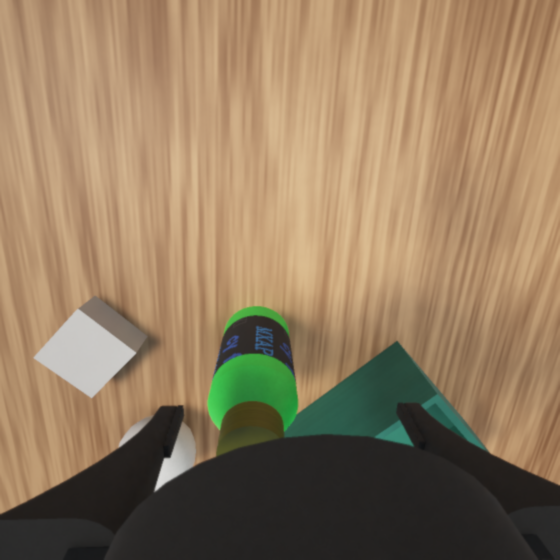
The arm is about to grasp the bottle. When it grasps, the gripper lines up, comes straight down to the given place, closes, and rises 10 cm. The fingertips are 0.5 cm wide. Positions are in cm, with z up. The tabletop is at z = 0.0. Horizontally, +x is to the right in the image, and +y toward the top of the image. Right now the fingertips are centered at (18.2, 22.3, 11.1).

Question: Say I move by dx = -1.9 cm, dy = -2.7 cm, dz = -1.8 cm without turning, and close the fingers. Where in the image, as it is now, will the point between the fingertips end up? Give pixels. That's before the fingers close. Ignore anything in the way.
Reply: (243, 433)

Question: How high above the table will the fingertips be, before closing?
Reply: 9.3 cm

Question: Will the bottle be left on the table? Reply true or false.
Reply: false

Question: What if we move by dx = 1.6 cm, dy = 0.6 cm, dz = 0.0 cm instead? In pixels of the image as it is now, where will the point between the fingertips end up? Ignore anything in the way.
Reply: (336, 393)
